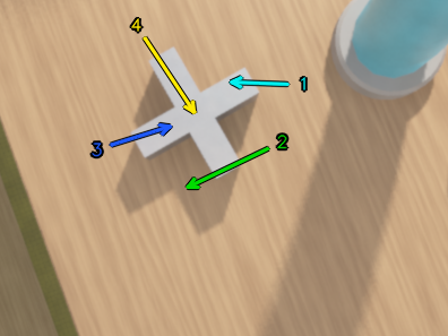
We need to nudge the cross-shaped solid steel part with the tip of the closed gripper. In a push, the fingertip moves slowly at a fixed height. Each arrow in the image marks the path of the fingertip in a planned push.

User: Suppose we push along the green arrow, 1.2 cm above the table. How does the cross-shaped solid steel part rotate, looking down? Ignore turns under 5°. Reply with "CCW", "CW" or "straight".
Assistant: CW
